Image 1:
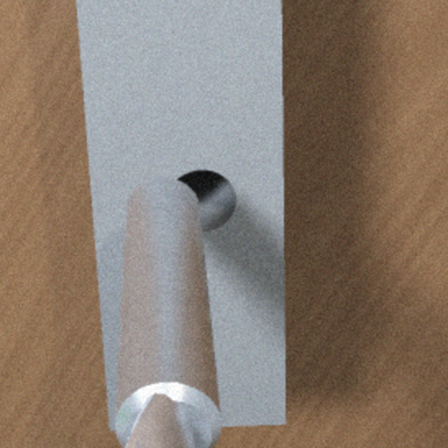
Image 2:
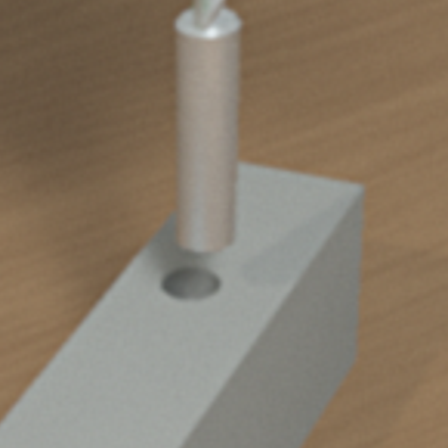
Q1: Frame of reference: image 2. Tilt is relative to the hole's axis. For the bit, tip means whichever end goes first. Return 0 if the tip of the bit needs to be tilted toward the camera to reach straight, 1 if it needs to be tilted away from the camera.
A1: 1

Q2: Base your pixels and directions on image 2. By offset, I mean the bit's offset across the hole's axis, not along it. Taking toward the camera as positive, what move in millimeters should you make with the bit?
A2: -6.5 mm

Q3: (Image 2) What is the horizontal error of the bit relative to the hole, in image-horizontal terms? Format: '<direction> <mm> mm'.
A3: right 2.0 mm

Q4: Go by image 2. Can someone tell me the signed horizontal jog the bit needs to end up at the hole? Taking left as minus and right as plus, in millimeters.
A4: -2.0 mm

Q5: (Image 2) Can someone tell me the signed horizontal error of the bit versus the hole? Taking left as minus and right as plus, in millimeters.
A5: +2.0 mm
